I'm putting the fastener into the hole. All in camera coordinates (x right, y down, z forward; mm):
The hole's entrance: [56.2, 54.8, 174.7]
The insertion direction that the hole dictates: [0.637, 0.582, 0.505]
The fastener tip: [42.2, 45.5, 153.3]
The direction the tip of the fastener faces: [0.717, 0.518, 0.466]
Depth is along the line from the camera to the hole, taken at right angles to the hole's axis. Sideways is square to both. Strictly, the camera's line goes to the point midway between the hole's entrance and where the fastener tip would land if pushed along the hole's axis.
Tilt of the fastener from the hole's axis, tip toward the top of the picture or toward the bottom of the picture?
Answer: up
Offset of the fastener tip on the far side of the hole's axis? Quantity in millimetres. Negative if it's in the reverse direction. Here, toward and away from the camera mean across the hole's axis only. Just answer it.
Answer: -10.0
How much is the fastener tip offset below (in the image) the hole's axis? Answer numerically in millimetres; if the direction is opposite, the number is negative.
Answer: +3.0
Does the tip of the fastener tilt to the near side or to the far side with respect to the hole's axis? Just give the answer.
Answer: near side
